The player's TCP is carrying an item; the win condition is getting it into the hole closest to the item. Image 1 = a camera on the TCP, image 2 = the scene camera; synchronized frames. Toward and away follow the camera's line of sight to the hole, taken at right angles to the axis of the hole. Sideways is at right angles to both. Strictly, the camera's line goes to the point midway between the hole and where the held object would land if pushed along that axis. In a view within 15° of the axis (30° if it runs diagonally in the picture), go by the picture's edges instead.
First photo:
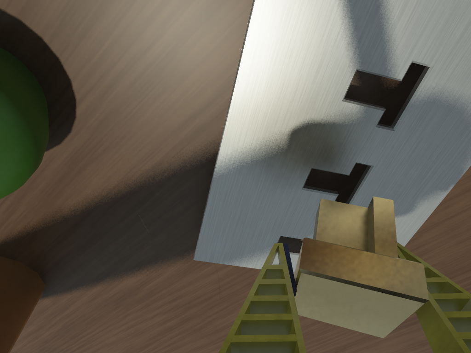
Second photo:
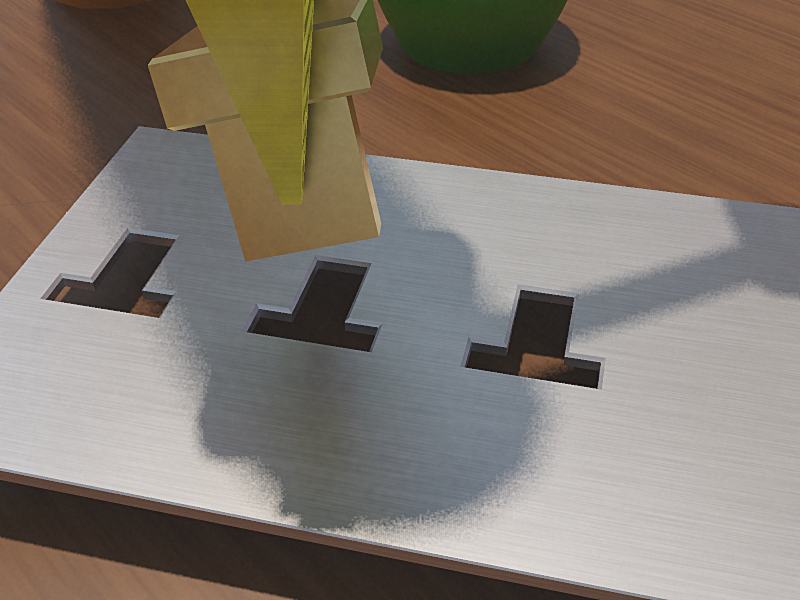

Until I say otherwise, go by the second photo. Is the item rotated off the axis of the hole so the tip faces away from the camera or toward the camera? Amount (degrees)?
18 degrees toward
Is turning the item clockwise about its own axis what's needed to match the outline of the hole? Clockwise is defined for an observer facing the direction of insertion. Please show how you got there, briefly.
Across its tip, its midline runs from (257, 237) to (383, 213)
Matched to the hole, that would run from (261, 231) to (380, 219)
So it's rolled about 13° counterclockwise
Final answer: yes
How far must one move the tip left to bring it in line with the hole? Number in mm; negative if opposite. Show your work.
Tip at (319, 225), hole at (325, 298)
Gap along the axis ≈ 23.9 mm
Pushed straight in, it lands at (325, 302)
Its miss has a component of 0.3 px left
Scale that way ≈ 3.98 px/mm
Offset = 0.3 / 3.98 = 0.1 mm
Final answer: -0.1
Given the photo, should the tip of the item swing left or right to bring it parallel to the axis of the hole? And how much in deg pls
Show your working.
Tip at (319, 225)
10 mm back along its center line: (309, 185)
If it were straight, that would be at (316, 190)
The difference has a component of 7.2 px left
At about 4.35 px/mm, that's 7.2 / 4.35 = 1.7 mm
Its tail end leans asin(1.7 / 10) = 10° that way, so its tip points right
Final answer: 10 degrees left
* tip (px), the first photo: (349, 213)
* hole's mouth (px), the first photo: (333, 184)
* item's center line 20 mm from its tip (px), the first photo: (348, 247)
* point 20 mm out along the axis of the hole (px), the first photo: (344, 207)
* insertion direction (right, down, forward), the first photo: [-0.02, -0.58, 0.81]
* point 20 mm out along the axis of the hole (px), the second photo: (320, 235)
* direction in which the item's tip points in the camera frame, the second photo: [0.21, 0.89, 0.40]
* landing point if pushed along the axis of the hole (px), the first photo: (336, 184)
